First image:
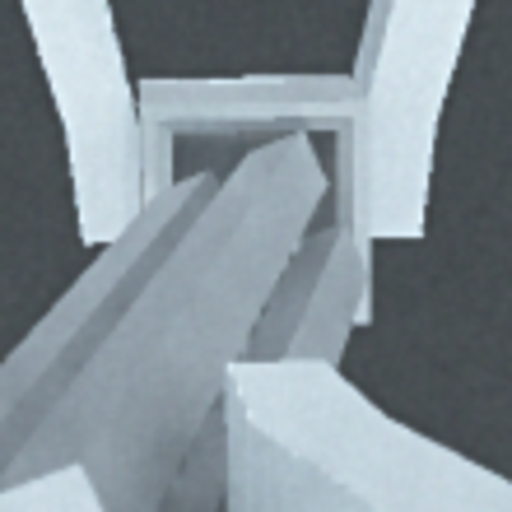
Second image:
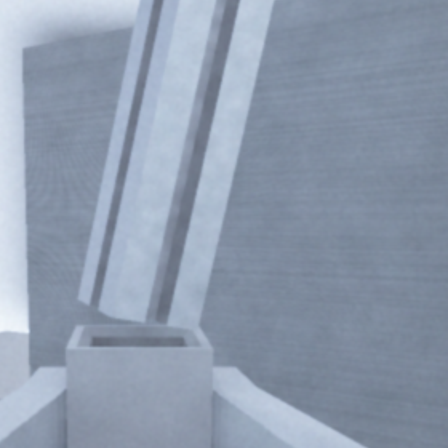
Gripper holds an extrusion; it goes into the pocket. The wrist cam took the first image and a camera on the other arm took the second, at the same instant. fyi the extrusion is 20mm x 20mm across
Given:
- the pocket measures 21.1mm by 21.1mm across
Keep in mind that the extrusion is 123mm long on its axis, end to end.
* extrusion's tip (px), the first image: [263, 233]
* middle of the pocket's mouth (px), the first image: [255, 215]
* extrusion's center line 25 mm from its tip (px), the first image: [233, 282]
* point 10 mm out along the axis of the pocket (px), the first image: [261, 231]
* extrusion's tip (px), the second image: [135, 314]
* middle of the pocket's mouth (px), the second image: [138, 336]
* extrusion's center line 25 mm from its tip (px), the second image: [160, 200]
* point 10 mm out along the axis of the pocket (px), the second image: [138, 290]
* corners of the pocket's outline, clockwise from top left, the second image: [92, 328], [183, 328], [191, 345], [86, 345]
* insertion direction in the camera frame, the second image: [0.00, 0.99, 0.15]
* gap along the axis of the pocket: 5 mm
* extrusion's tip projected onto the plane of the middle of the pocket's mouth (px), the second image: [135, 334]
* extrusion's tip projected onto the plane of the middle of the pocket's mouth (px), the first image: [260, 225]
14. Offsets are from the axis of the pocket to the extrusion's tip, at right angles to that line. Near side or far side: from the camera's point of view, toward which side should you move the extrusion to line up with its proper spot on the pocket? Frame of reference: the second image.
Near side
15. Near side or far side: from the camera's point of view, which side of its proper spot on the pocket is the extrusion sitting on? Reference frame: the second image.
Far side
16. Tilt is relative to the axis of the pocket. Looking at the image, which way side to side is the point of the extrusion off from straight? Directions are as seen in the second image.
Left
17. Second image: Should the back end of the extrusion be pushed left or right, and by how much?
Left, 12°
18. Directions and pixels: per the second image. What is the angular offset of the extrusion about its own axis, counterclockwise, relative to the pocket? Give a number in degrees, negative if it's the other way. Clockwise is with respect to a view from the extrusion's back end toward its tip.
24
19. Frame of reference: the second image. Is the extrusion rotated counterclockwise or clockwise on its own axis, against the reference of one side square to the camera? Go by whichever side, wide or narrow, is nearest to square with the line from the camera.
counterclockwise
